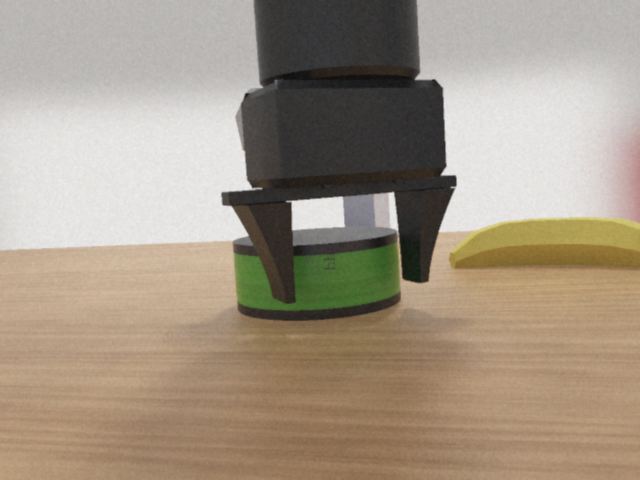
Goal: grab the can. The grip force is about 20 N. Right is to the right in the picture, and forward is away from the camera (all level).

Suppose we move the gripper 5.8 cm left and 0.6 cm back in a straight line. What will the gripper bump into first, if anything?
The can
